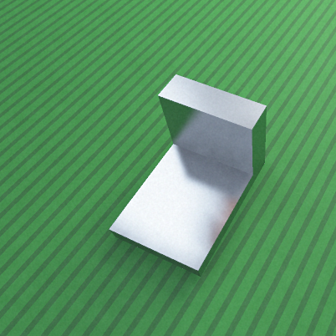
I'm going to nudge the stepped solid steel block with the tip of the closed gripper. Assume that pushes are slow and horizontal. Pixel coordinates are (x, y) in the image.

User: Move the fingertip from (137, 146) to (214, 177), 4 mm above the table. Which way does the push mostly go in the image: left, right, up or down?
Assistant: right

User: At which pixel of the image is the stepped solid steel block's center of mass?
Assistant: (203, 162)

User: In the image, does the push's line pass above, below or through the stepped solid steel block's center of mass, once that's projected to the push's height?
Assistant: Through it

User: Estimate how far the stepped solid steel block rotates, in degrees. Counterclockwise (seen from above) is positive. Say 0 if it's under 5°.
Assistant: 0
